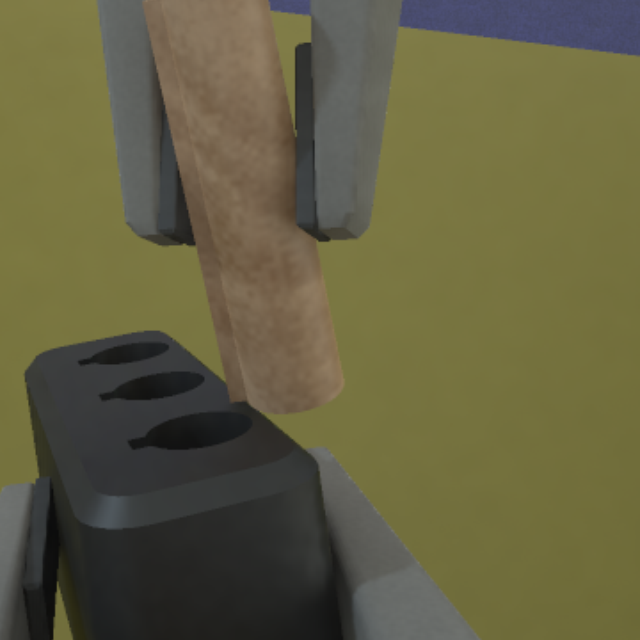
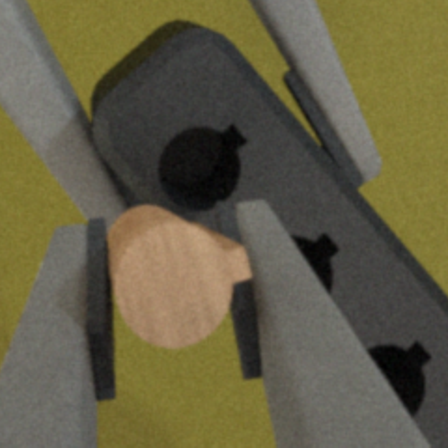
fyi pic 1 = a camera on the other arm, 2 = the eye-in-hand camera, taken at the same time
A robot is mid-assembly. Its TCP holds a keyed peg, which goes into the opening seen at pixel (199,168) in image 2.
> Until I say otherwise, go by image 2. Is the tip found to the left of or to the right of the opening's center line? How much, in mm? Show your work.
Tip at (146, 247), opening at (199, 168)
Gap along the axis ≈ 1.2 mm
Pushed straight in, it lands at (145, 245)
Its miss has a component of 53.7 px to the left
Scale that way ≈ 6.79 px/mm
Offset = 53.7 / 6.79 = 7.9 mm
=> left, 7.9 mm
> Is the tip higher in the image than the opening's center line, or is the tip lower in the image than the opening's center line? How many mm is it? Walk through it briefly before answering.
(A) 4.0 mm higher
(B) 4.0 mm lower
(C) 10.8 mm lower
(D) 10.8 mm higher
Tip at (146, 247), opening at (199, 168)
Gap along the axis ≈ 1.2 mm
Pushed straight in, it lands at (145, 245)
Its miss has a component of 75.4 px toward the bottom of the picture
Scale that way ≈ 6.96 px/mm
Offset = 75.4 / 6.96 = 10.8 mm
=> C
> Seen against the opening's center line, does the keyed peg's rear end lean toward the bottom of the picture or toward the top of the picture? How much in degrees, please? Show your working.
Tip at (146, 247)
30 mm back along its center line: (160, 267)
If it were straight, that would be at (163, 314)
The difference has a component of 45.8 px toward the top of the picture
At about 8.8 px/mm, that's 45.8 / 8.8 = 5.2 mm
Its rear end leans asin(5.2 / 30) = 10° that way, so its tip points toward the bottom of the picture
=> up, 10 deg
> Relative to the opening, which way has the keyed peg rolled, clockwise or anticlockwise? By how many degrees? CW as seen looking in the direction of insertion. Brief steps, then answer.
Across its tip, its midline runs from (100, 261) to (191, 234)
Matched to the opening, that would run from (110, 281) to (181, 214)
So it's rolled about 26° clockwise
=> clockwise, 26 deg
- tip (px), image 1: (295, 389)
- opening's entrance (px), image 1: (198, 429)
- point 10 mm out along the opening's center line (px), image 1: (186, 342)
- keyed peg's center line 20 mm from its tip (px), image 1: (262, 231)
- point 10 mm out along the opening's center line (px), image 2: (208, 182)
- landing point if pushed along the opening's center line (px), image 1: (296, 398)
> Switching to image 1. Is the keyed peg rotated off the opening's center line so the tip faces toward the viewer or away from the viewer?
away
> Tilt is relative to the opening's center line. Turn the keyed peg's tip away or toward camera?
toward
